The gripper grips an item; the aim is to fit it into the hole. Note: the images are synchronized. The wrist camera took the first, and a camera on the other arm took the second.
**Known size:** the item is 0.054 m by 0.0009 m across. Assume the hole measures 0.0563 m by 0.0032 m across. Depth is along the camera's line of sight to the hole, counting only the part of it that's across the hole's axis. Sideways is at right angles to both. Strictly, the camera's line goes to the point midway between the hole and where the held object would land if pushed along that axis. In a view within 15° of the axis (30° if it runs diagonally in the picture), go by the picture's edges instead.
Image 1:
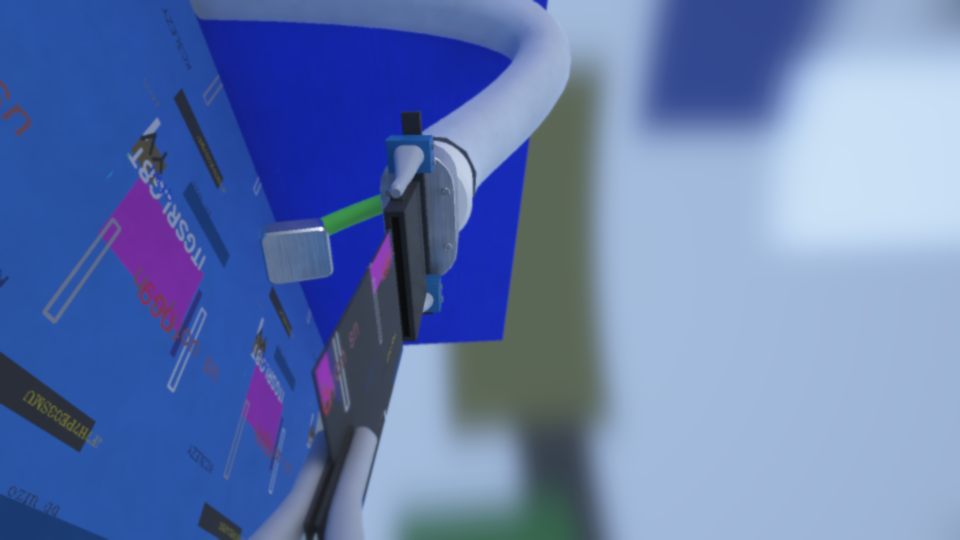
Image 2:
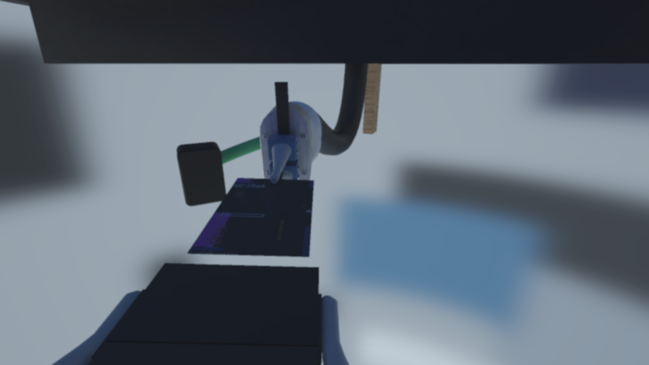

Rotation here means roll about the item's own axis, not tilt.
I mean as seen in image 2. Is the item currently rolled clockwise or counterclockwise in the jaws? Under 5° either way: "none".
none
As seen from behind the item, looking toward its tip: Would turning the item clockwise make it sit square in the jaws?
yes
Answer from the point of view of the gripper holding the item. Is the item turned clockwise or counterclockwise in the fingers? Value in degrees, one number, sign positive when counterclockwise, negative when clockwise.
2
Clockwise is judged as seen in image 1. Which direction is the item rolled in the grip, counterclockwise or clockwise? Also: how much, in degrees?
counterclockwise, 2°
